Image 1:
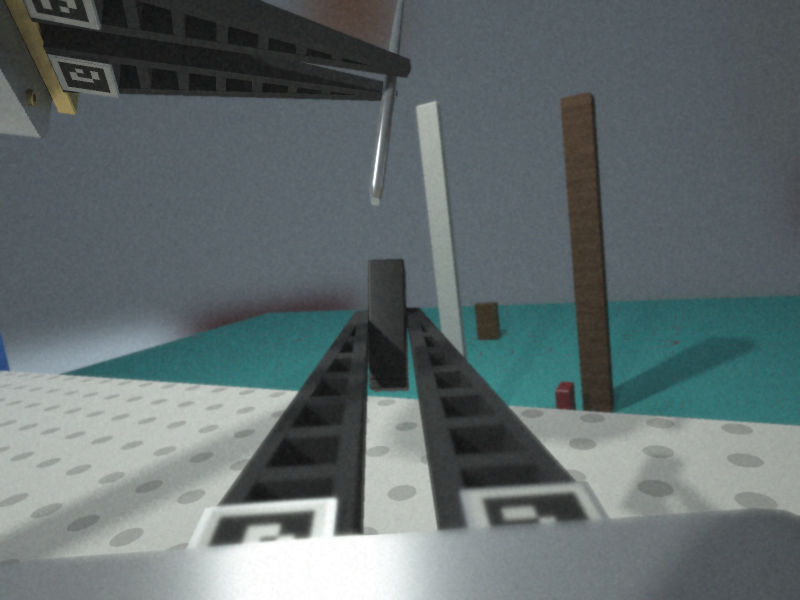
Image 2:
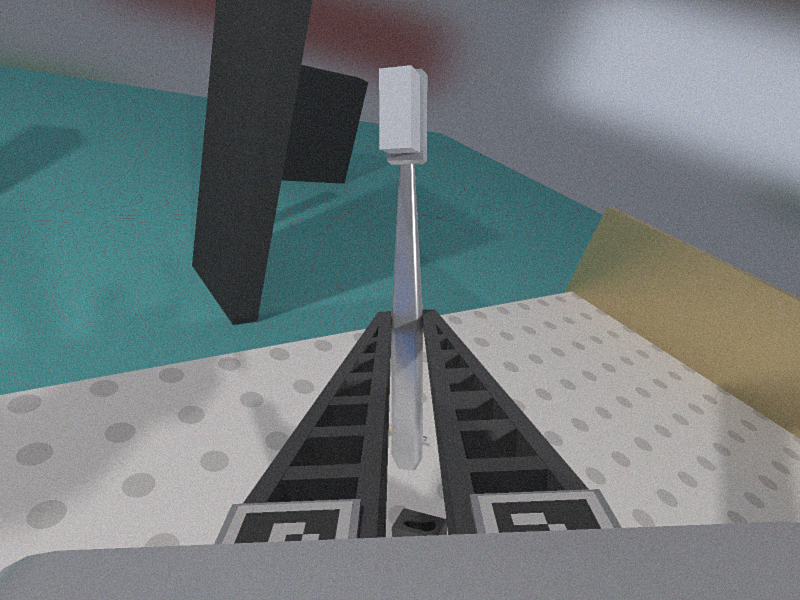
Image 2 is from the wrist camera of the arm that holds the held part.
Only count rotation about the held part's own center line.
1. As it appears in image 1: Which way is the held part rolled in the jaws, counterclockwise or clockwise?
counterclockwise
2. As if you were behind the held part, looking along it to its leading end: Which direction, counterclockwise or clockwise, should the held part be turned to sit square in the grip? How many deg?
17.5° counterclockwise
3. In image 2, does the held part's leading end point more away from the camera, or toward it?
away
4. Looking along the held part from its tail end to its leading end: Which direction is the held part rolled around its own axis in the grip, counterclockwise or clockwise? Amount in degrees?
17.5° clockwise
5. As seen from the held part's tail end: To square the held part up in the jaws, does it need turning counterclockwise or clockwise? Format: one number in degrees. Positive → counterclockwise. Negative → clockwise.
17.5
